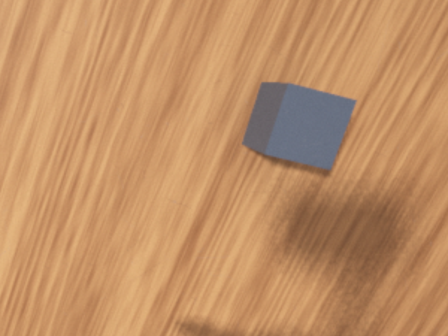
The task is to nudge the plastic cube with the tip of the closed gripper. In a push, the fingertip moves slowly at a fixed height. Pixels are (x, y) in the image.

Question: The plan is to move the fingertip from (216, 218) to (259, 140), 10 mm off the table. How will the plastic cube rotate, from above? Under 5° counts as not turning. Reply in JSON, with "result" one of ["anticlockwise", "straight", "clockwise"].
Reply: {"result": "clockwise"}
